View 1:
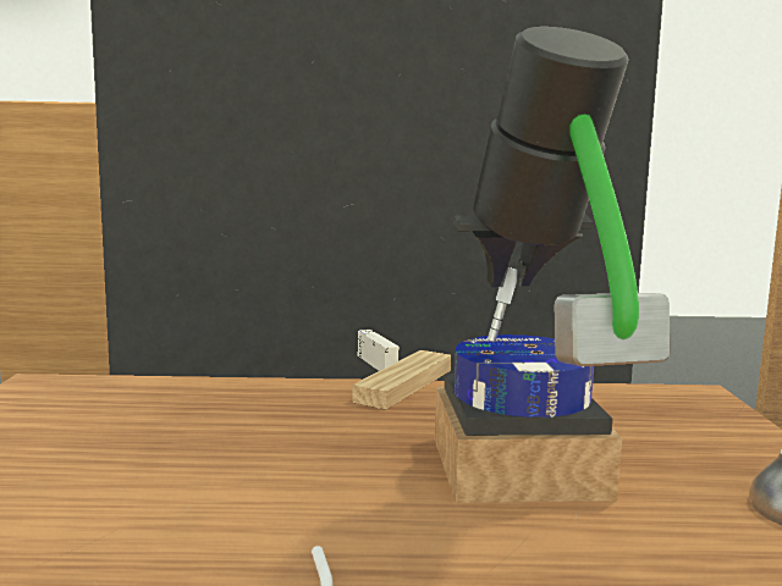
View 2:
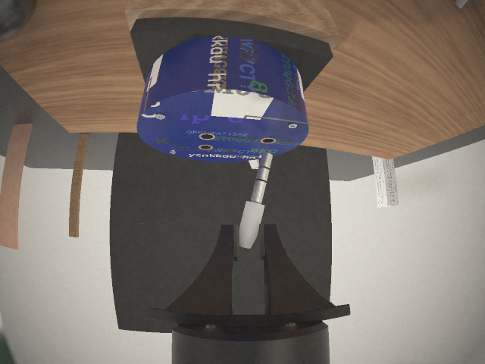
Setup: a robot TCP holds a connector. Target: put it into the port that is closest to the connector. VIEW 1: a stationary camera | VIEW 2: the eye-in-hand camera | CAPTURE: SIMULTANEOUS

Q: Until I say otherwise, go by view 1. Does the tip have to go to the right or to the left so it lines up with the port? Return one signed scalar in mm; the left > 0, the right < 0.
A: 2.5

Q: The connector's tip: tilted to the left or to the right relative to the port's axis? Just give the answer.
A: left

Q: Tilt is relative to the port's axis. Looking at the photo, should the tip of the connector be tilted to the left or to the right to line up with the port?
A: To the right.

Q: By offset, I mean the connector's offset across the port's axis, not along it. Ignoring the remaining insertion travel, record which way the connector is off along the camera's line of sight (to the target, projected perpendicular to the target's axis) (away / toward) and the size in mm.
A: Toward, 3.0 mm

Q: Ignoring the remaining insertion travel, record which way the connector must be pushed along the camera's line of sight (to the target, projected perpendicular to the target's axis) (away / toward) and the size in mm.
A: Away, 3.0 mm

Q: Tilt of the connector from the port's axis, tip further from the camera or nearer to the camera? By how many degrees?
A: 7 deg nearer

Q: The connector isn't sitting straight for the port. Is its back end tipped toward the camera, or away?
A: Away
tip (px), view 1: [491, 341]
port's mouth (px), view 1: [487, 352]
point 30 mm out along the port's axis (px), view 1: [489, 312]
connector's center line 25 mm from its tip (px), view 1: [500, 308]
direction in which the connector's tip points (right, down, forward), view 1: [-0.26, 0.96, 0.10]
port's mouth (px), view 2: [268, 140]
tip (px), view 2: [267, 153]
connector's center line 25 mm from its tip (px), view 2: [257, 194]
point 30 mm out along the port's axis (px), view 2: [270, 189]
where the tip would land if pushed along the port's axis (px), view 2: [267, 138]
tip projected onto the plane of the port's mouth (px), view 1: [490, 353]

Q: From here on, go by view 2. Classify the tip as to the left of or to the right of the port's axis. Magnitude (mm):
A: 0.6 mm left
